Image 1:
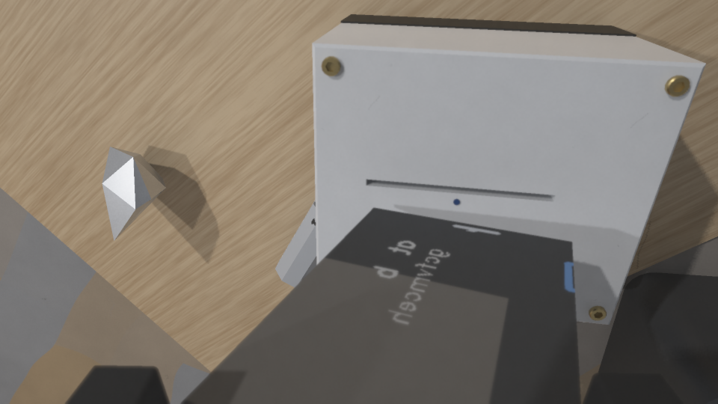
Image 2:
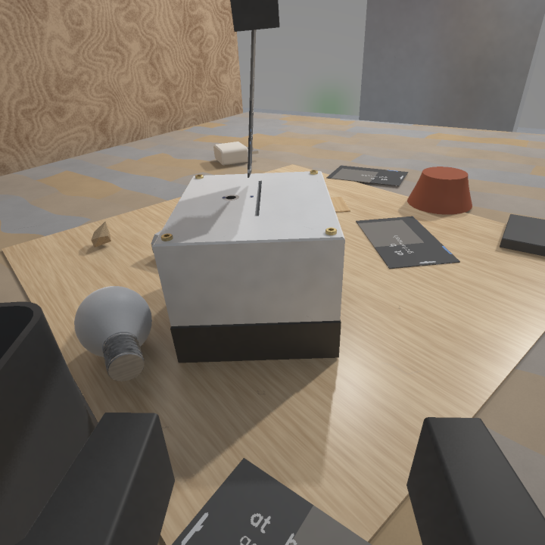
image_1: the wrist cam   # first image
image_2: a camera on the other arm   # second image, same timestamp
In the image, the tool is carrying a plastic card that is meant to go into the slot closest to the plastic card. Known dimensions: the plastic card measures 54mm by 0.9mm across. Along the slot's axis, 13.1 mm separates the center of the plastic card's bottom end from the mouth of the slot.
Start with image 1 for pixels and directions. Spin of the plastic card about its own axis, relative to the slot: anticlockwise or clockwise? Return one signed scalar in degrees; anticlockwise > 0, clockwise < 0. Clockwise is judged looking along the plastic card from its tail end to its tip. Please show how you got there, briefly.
Across its tip, its midline runs from x=378, y=209 to x=566, y=241
Matched to the slot, that would run from x=378, y=206 to x=565, y=245
So it's rolled about 2° anticlockwise
Final answer: 2
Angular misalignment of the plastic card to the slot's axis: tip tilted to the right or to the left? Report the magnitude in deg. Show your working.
Tip at x=465, y=224
50 mm back along its center line: x=417, y=330
If it were straight, that would be at x=482, y=364
The difference has a component of 60.8 px to the left
At about 5.59 px/mm, that's 60.8 / 5.59 = 10.9 mm
Its tail end leans asin(10.9 / 50) = 13° that way, so its tip points to the right
Final answer: 13° right
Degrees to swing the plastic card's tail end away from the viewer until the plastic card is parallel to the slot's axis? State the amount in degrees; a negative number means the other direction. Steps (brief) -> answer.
Tip at x=465, y=224
50 mm back along its center line: x=417, y=330
If it were straight, that would be at x=482, y=364
The difference has a component of 29.7 px toward the viewer
At about 4.15 px/mm, that's 29.7 / 4.15 = 7.2 mm
Its tail end leans asin(7.2 / 50) = 8° that way, so its tip points away from the viewer
Final answer: 8
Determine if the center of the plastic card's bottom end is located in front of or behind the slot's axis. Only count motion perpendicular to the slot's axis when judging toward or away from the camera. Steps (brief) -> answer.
Image 1: tip at x=465, y=224, slot at x=458, y=190
Image 2: tip at x=249, y=174, slot at x=258, y=196
Let g be the gap along the axis, d the offset away from image 1's camera, and s the offset to the right in image 1
s ≈ 1.0 mm
In image 1 it looks 9.6 mm out along the axis: 0.44 g + 0.9 d - 0.01 s = 9.6
In image 2 it looks 11.7 mm out along the axis: 0.94 g - 0.06 d - 0.34 s = 11.7
Solving: g = 13.1 mm, d = 4.3 mm
Final answer: behind
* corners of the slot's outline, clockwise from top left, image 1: x=367, y=179, x=554, y=195, x=552, y=201, x=366, y=185
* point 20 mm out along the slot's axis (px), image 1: x=461, y=224
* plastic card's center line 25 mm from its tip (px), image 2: x=251, y=124
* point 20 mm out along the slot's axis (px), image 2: x=256, y=160
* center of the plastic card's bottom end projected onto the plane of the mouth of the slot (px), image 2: x=251, y=198
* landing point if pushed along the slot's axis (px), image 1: x=463, y=202
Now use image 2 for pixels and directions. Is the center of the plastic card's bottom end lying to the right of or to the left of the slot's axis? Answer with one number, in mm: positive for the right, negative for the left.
-4.1
